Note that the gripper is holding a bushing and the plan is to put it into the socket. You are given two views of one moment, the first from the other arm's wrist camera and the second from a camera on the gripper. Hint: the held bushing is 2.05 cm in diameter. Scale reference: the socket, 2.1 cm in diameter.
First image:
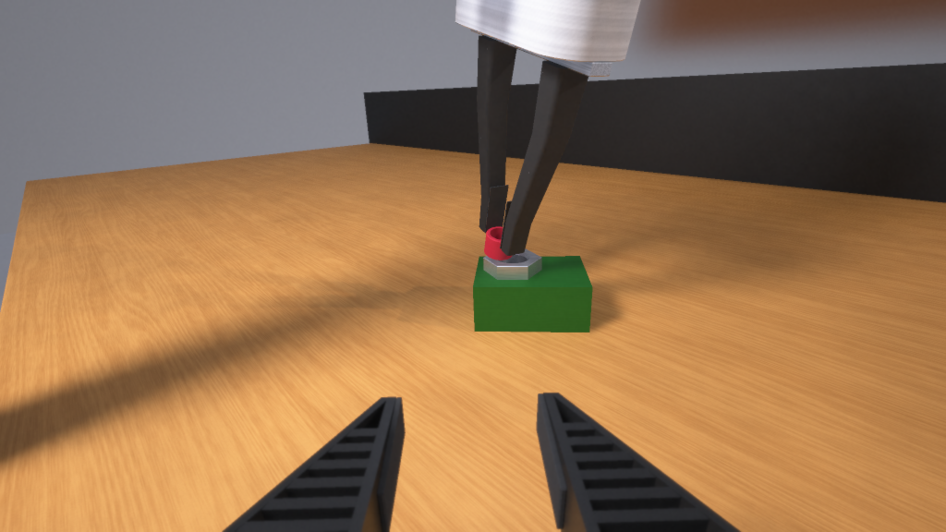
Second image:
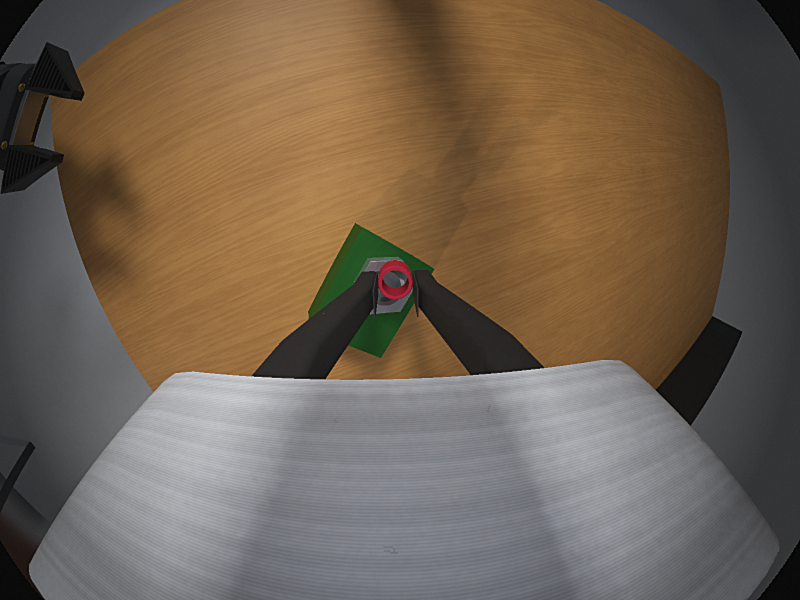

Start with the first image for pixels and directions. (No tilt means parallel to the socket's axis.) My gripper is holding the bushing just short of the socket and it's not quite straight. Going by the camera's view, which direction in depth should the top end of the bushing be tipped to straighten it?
Away from the camera
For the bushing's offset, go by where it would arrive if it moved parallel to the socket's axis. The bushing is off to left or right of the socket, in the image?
Left
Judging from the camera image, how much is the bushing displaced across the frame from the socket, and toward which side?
9.9 mm toward the left
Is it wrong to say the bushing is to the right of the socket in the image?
Yes
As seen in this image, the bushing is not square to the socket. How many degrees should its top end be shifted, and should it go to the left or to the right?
8 degrees, to the left
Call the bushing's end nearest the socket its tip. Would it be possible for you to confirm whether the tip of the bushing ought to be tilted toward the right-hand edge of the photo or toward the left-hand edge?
It ought to be tilted toward the right-hand edge.
